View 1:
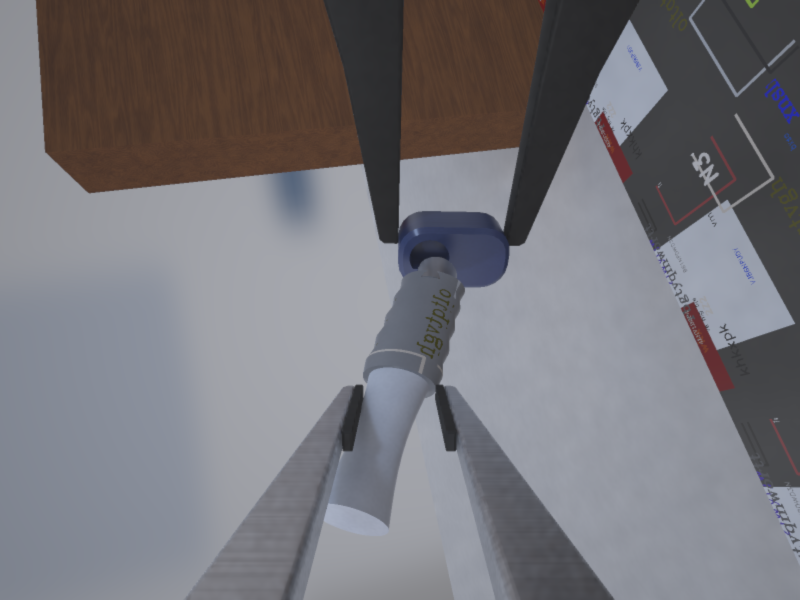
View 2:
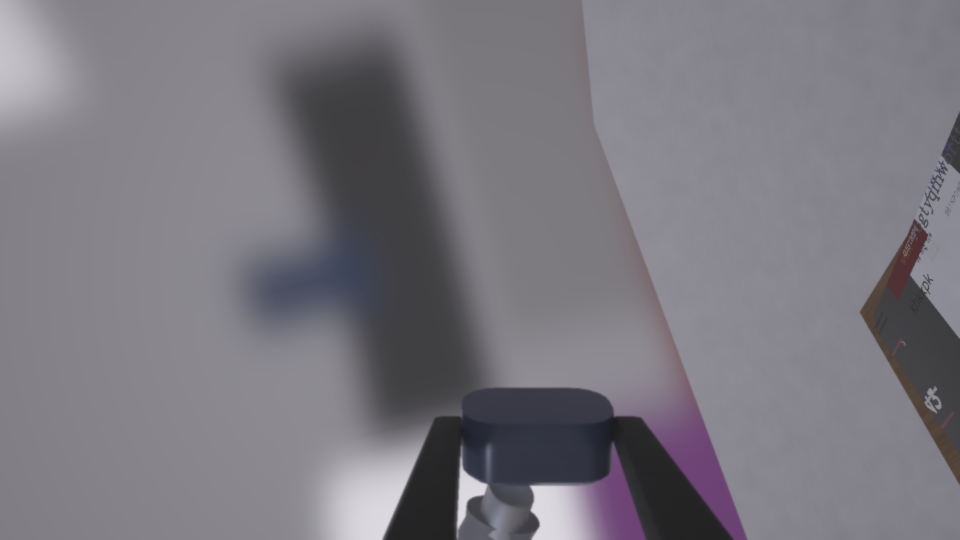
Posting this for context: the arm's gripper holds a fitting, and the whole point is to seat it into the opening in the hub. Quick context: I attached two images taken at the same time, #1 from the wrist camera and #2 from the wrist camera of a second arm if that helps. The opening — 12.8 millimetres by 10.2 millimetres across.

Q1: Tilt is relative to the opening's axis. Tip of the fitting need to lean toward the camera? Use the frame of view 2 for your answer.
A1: No
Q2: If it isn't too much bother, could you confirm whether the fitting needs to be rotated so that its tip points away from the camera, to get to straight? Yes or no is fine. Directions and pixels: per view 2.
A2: Yes
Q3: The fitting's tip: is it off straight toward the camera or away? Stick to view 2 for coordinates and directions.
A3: Toward, by 8°.
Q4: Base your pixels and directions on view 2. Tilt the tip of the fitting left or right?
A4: Left
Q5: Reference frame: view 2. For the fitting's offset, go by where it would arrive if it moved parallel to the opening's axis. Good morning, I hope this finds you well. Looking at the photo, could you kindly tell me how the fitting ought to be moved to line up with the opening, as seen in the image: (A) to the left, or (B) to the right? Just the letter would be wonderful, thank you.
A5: A
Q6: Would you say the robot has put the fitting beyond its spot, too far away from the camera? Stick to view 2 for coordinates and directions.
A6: Yes
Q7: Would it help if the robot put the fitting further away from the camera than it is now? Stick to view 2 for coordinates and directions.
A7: No
